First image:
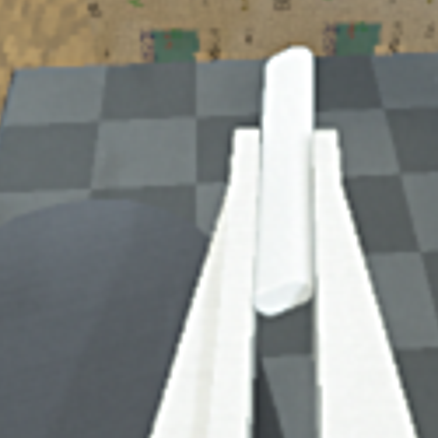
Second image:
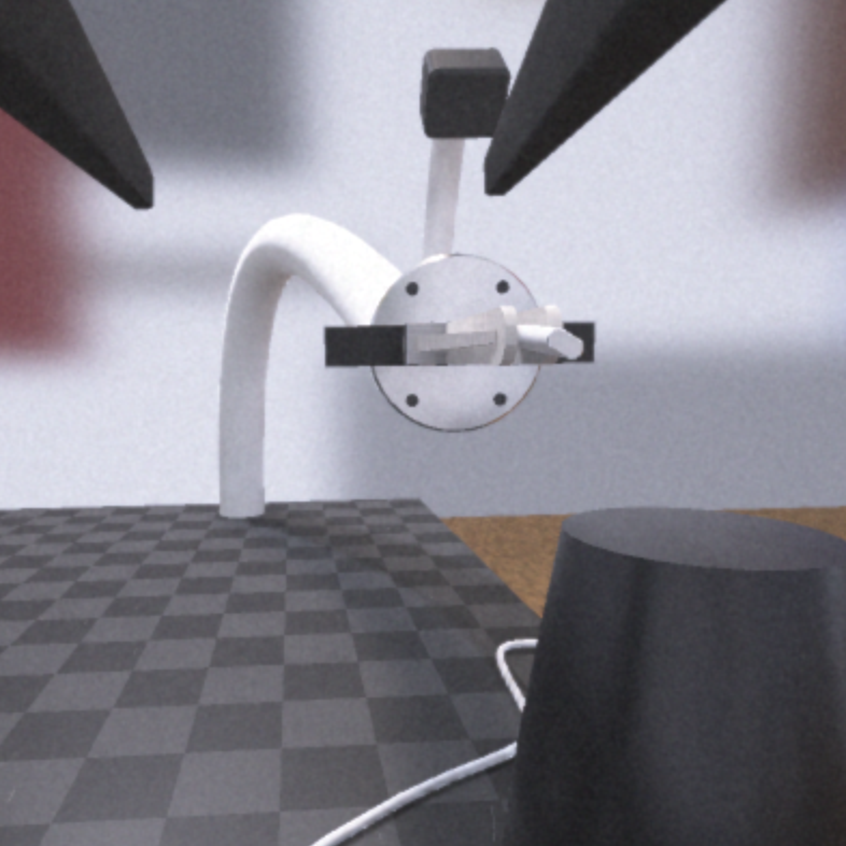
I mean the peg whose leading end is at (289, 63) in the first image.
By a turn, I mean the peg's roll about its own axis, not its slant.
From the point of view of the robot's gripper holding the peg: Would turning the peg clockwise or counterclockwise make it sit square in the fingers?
Clockwise
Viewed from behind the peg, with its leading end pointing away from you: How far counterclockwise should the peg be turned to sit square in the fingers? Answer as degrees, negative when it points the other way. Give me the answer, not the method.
-30.9
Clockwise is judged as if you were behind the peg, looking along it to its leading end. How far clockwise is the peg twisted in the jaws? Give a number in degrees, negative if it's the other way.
-30.9
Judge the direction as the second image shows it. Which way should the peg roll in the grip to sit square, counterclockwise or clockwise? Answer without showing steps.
Counterclockwise
